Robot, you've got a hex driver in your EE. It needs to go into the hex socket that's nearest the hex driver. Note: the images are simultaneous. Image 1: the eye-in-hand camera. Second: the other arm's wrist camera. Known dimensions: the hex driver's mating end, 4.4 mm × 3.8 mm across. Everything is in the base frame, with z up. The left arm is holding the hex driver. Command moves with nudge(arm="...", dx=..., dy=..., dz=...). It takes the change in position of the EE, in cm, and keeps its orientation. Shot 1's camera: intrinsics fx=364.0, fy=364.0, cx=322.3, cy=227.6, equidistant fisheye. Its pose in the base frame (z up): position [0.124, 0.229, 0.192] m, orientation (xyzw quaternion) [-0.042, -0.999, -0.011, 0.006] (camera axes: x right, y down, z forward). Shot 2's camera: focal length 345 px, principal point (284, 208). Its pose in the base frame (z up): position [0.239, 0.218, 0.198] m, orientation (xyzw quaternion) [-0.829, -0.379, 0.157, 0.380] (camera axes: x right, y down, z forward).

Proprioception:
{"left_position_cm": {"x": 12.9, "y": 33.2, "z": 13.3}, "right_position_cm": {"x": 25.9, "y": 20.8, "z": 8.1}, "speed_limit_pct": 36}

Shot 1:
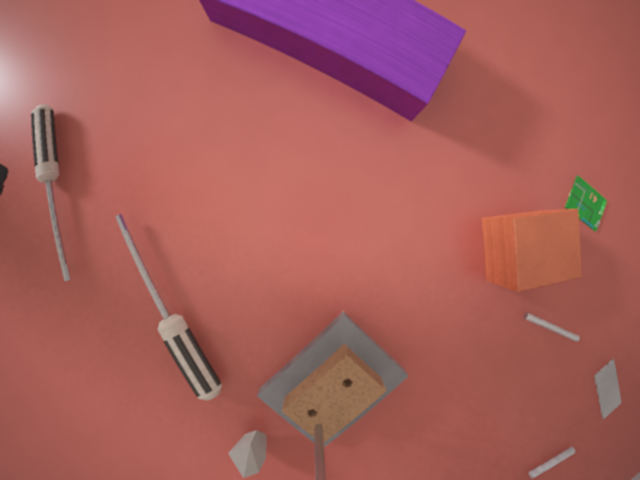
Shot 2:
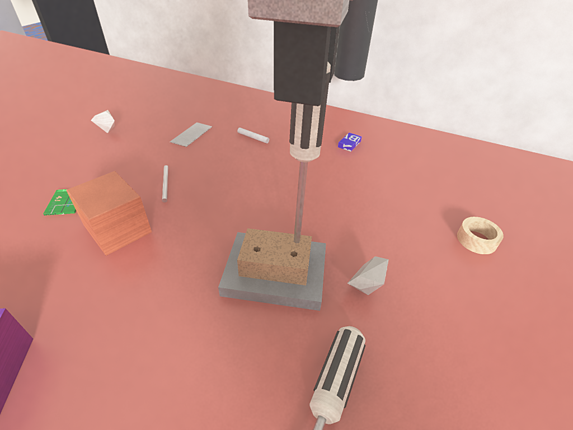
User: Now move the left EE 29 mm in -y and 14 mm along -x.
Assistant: nudge(arm="left", dx=-1.4, dy=-2.9, dz=0.0)
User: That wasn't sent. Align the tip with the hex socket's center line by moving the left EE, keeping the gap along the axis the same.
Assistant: nudge(arm="left", dx=0.3, dy=-0.5, dz=0.0)
